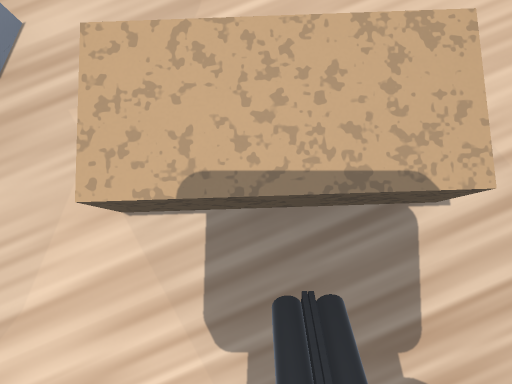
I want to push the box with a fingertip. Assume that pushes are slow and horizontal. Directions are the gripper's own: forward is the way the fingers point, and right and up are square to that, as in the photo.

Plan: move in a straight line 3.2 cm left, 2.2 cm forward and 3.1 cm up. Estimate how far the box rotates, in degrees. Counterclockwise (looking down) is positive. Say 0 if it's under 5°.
-20
